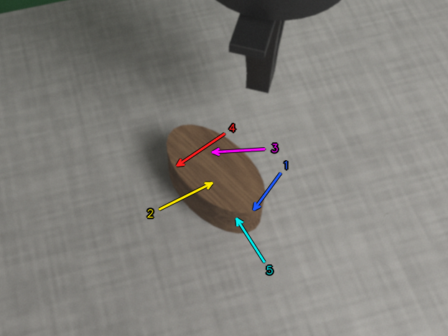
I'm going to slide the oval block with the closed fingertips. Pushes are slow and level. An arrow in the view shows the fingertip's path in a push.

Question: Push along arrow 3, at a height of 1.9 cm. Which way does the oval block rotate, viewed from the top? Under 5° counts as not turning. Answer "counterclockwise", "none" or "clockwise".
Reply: counterclockwise
